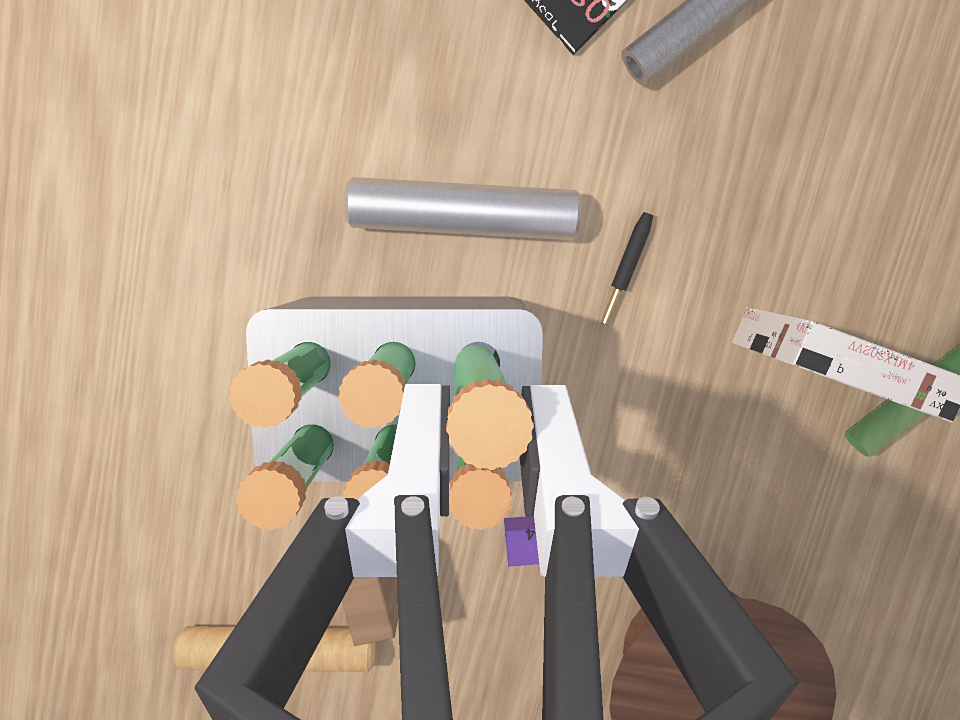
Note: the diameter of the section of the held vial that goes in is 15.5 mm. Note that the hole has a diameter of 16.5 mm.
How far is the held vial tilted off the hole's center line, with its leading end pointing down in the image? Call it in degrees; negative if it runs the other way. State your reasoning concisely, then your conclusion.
Leading end at [475, 365]
50 mm back along its center line: [480, 387]
If it were straight, that would be at [475, 394]
The difference has a component of 6.5 px up in the image
At about 3.24 px/mm, that's 6.5 / 3.24 = 2.0 mm
Its tail end leans asin(2.0 / 50) = 2° that way, so its leading end points down in the image
Final answer: 2
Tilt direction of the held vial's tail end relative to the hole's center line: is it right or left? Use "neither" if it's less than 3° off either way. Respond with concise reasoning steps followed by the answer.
Leading end at [475, 365]
50 mm back along its center line: [480, 387]
If it were straight, that would be at [475, 394]
The difference has a component of 4.7 px right
At about 3.31 px/mm, that's 4.7 / 3.31 = 1.4 mm
Its tail end leans asin(1.4 / 50) = 2° that way, so its leading end points left
Final answer: neither
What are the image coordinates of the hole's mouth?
[478, 363]
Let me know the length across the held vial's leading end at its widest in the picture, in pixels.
37
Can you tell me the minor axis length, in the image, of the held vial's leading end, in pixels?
36
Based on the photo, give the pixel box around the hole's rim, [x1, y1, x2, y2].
[457, 341, 499, 383]
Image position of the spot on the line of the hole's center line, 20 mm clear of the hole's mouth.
[479, 372]
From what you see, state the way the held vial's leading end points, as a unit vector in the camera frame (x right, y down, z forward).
[-0.03, -0.13, 0.99]
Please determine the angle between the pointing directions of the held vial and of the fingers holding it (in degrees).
33
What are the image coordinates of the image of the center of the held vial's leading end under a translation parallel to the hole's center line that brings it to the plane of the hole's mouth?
[475, 363]
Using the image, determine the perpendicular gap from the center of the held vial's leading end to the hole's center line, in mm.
1.3
